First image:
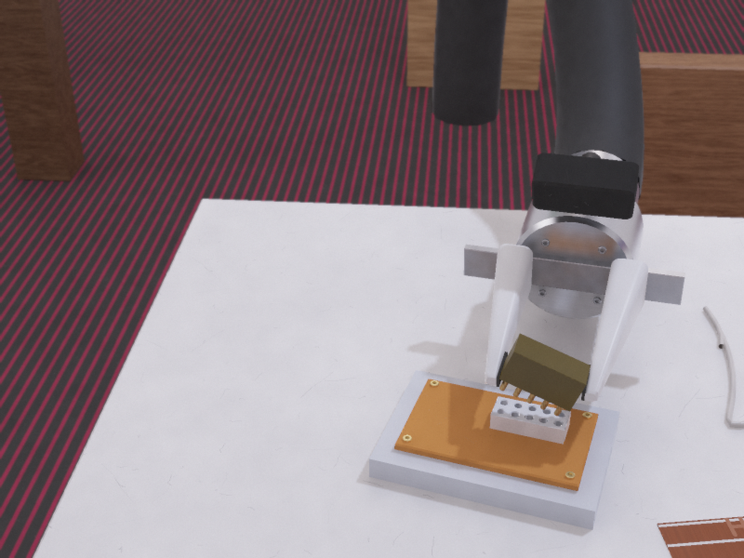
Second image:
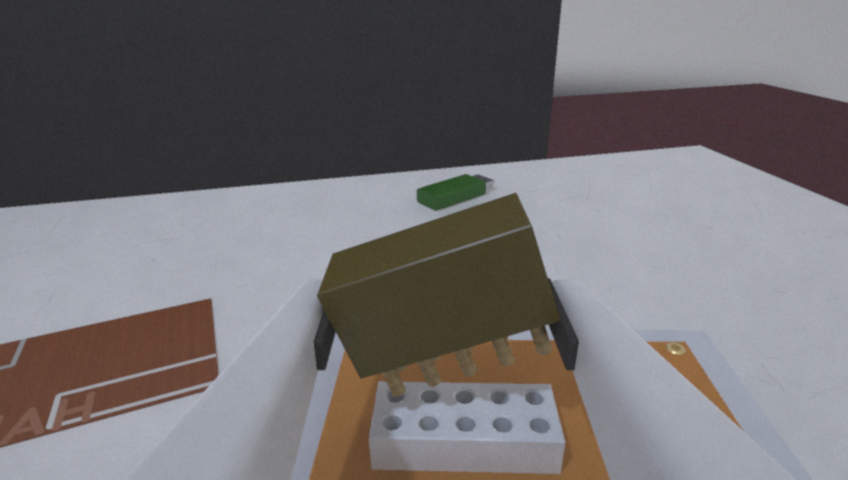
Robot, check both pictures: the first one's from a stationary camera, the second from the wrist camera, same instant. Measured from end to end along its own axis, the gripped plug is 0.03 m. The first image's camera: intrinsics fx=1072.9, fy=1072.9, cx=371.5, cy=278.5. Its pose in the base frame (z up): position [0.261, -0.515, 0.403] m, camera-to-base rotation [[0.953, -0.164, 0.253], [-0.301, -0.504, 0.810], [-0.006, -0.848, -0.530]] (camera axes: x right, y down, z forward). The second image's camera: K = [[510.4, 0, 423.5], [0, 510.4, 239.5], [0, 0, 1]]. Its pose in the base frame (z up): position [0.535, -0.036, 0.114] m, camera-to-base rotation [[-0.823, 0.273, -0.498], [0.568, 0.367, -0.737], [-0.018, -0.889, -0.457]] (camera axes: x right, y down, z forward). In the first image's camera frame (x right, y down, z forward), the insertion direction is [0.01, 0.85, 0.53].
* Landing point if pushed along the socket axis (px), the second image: (467, 401)
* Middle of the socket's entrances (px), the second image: (464, 408)
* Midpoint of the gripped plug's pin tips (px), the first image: (530, 396)
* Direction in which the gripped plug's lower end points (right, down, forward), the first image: [-0.29, 0.73, 0.61]
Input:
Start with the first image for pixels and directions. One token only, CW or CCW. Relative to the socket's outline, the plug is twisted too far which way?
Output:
CCW
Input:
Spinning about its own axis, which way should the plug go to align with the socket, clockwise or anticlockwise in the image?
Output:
It should go clockwise.
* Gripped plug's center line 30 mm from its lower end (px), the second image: (421, 241)
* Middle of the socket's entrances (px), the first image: (530, 412)
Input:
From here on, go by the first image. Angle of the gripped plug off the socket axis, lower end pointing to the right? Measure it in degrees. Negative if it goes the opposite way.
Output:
-19
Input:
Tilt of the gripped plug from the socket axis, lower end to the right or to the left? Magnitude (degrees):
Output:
Left, 19°
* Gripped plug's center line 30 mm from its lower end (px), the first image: (552, 358)
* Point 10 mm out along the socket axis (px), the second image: (465, 374)
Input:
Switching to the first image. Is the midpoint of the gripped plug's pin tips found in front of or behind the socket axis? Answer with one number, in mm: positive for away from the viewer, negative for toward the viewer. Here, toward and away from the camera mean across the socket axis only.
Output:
-2.0
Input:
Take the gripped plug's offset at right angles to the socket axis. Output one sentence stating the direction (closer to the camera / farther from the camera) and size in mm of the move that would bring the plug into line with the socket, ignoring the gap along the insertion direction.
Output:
Move it 2.0 mm farther from the camera.
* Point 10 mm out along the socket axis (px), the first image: (532, 398)
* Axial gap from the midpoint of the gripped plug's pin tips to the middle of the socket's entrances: 12.4 mm
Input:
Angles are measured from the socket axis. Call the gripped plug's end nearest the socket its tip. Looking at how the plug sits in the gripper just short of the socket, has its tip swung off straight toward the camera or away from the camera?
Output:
Its tip has swung 5° away from the camera.
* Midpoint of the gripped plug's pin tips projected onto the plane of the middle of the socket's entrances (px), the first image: (528, 414)
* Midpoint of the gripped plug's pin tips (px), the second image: (468, 359)
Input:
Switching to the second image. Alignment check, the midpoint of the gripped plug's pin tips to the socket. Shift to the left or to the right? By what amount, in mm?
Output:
Left, 0.6 mm
